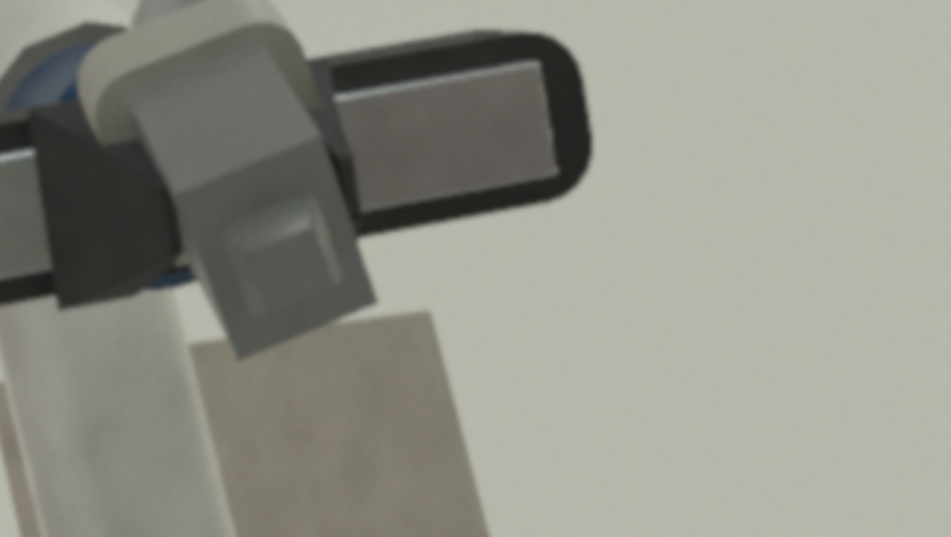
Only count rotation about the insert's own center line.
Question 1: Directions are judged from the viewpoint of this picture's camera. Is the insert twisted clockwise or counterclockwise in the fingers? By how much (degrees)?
14° counterclockwise

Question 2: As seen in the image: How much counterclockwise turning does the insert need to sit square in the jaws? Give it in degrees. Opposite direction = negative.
-14

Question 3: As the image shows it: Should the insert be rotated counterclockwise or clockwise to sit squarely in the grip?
clockwise

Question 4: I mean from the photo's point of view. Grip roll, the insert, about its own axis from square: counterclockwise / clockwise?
counterclockwise
